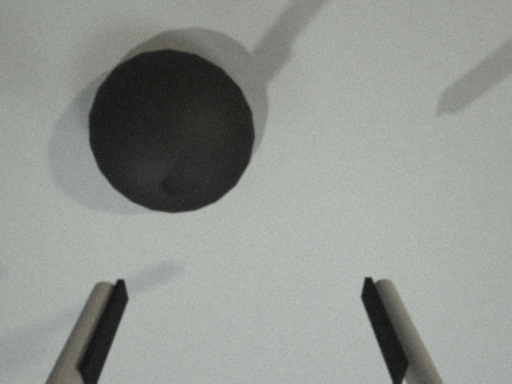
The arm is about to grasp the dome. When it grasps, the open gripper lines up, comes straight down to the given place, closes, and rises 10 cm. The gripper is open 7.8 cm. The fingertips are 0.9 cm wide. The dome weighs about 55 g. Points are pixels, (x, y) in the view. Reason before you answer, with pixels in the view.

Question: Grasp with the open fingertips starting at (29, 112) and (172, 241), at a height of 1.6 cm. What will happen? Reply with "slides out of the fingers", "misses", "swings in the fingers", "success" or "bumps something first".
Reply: Way in: clear.
The fingers overlap it by 0.6 cm from their tips.
They meet a corner or a slope.
That's too steep for friction to hold.
Answer: slides out of the fingers
